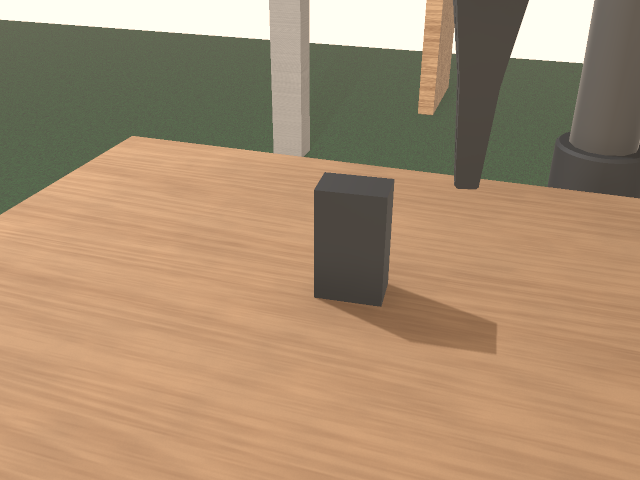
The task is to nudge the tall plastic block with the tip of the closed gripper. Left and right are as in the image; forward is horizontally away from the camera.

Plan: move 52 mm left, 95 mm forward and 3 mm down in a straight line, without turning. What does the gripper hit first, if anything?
Nothing
